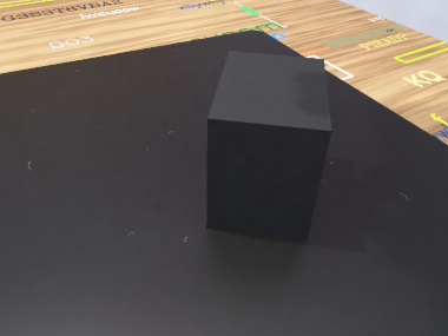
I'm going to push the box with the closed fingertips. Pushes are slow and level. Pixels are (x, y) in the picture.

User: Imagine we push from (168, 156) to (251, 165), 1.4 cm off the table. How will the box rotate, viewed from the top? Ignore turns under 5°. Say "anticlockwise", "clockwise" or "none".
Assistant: none
